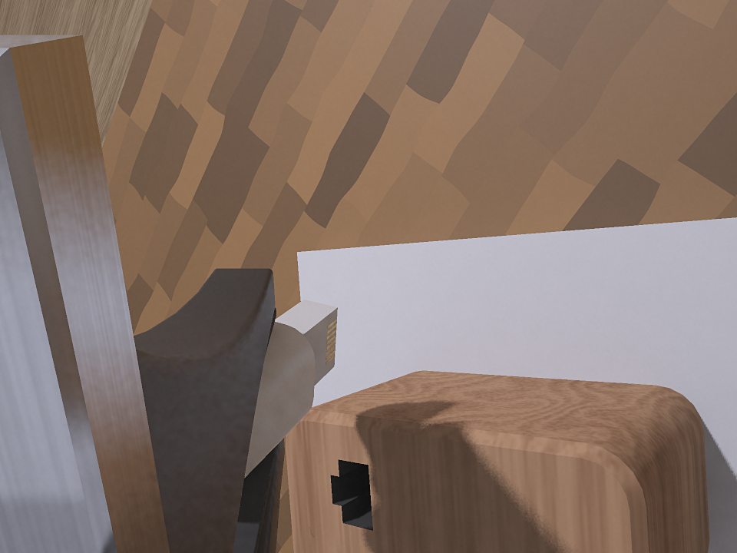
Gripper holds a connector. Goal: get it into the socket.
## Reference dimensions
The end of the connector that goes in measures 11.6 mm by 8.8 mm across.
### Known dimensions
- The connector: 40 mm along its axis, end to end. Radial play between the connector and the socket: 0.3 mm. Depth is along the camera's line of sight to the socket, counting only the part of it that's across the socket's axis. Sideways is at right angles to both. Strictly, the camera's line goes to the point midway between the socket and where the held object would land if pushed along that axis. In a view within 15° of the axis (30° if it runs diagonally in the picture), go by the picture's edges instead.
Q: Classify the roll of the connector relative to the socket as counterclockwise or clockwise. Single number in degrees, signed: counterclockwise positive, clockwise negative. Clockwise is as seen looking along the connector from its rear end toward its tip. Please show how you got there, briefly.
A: Across its tip, its midline runs from (298, 327) to (342, 338)
Matched to the socket, that would run from (298, 333) to (341, 331)
So it's rolled about 16° clockwise
Answer: -16
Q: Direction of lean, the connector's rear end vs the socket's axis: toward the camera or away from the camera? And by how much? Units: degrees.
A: toward, 7 degrees
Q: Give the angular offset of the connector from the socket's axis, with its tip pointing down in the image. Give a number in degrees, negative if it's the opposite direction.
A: -17
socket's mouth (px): (355, 494)
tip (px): (320, 332)
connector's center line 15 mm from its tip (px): (276, 368)
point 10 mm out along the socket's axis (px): (319, 514)
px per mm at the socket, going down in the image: 5.6
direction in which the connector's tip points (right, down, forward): [0.39, -0.30, 0.87]
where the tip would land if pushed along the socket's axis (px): (339, 328)
